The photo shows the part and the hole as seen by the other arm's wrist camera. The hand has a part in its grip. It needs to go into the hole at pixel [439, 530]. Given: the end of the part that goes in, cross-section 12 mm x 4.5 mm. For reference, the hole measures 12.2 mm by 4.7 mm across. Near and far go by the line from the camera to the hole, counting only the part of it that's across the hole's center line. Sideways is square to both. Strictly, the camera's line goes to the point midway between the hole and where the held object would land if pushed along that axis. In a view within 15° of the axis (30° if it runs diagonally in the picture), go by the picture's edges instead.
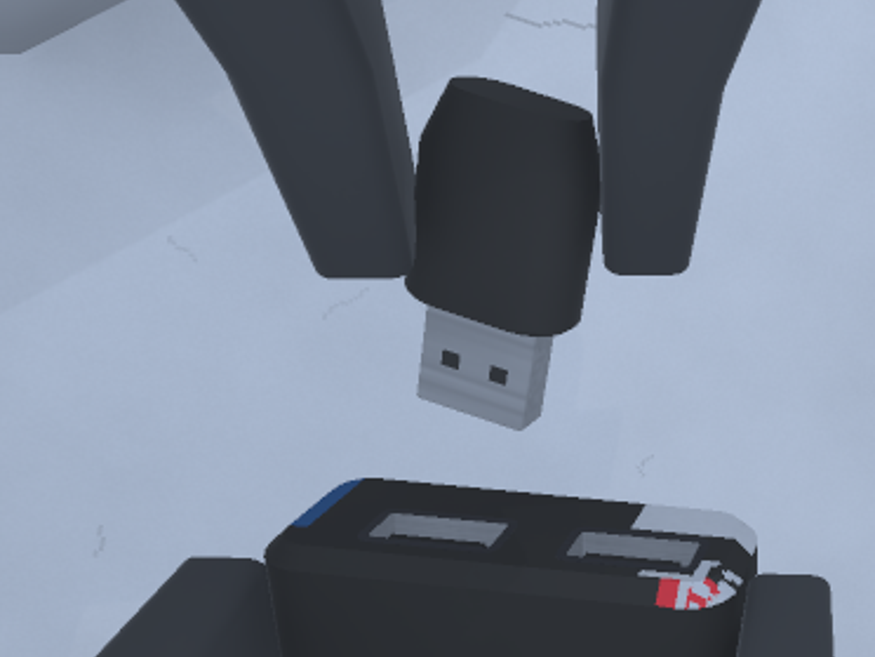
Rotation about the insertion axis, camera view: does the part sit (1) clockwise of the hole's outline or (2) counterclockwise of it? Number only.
1
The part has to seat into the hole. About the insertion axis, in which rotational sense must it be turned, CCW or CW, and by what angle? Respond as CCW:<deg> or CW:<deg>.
CCW:6
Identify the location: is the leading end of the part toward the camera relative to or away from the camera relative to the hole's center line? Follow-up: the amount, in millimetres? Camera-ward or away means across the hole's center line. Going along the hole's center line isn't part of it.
Away, 10.5 mm
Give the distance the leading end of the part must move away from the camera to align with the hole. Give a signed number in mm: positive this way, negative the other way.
-10.5
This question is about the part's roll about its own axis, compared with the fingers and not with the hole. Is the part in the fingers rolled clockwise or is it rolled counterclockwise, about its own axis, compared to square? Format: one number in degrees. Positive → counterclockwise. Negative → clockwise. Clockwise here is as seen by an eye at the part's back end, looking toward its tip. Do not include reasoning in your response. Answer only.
-27
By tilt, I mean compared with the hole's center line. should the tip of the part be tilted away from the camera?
no
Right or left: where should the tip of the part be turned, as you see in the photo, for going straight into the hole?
right
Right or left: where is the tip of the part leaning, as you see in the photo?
left
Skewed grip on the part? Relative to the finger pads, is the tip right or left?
Left
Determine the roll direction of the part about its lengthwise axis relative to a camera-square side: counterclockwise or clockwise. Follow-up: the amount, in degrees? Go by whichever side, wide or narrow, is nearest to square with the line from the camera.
Clockwise, 26 degrees
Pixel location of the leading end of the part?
(479, 407)
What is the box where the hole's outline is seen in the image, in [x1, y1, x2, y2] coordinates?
[366, 513, 509, 548]
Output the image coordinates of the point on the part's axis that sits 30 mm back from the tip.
(516, 137)
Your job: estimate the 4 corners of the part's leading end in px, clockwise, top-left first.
(415, 397), (439, 382), (541, 417), (521, 433)
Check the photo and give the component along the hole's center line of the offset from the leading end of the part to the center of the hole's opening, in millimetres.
8.5 mm
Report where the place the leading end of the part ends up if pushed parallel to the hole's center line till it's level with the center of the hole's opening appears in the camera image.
(485, 477)
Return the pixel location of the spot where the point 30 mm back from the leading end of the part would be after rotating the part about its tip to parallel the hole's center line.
(456, 125)
